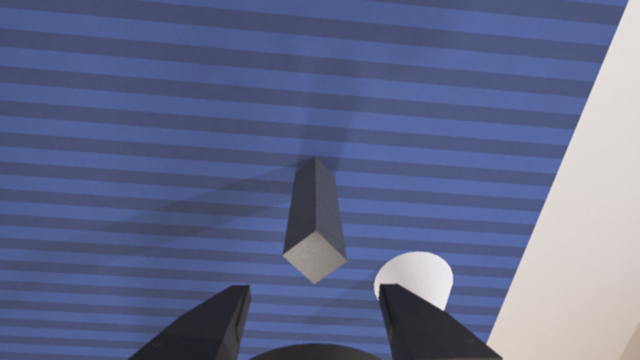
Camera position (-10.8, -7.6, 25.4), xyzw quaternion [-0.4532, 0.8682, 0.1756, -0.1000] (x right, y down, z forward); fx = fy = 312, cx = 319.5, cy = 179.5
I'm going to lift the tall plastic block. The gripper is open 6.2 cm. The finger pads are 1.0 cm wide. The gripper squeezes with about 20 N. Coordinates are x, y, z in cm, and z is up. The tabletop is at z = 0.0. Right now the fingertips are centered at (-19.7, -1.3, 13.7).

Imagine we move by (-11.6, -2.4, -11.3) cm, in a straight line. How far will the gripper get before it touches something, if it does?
All the way
